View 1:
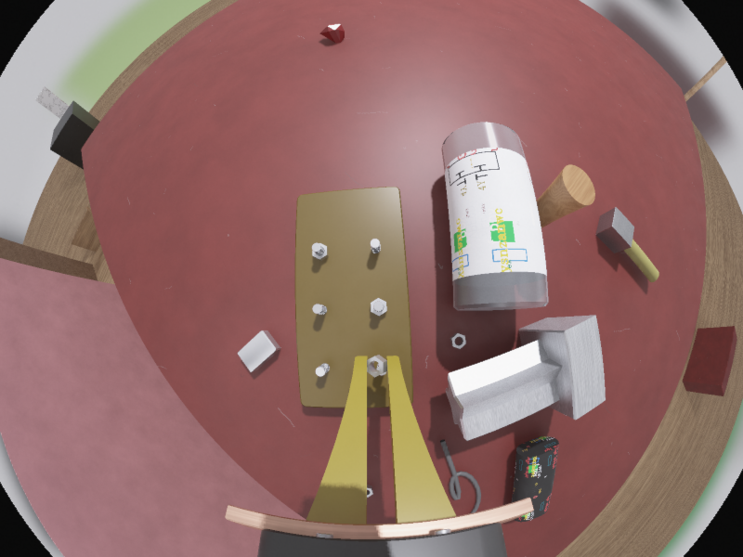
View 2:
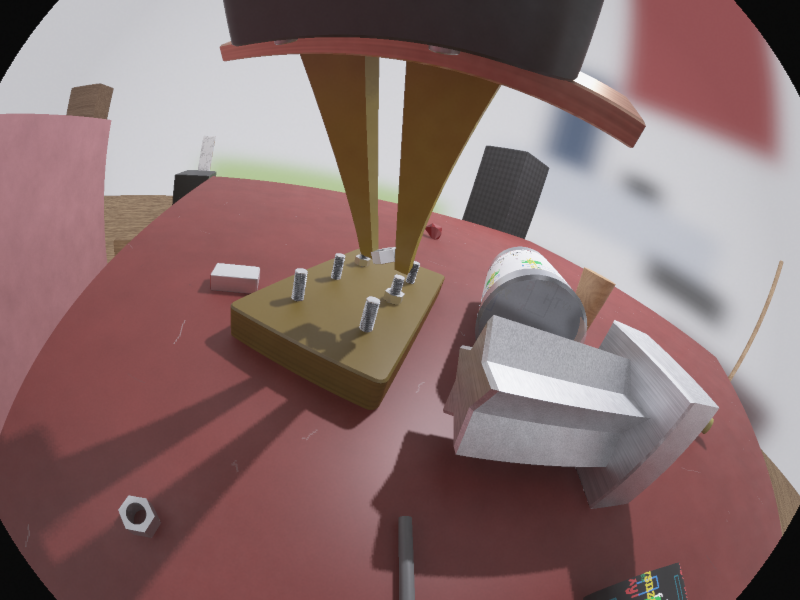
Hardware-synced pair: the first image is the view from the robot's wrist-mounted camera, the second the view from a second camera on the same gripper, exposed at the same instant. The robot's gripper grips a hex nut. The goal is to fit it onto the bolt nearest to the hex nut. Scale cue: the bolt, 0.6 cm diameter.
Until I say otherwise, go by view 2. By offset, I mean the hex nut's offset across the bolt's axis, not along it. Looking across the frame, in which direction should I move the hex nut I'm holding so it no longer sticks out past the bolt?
To the left.
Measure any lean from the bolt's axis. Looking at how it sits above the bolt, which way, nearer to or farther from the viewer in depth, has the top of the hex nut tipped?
Away from the viewer
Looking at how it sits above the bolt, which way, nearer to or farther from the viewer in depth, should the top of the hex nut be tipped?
Toward the viewer
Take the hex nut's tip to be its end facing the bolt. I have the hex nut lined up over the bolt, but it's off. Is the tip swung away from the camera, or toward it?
Toward the camera.
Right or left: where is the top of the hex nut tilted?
left
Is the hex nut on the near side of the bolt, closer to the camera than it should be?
No
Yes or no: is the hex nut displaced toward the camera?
No
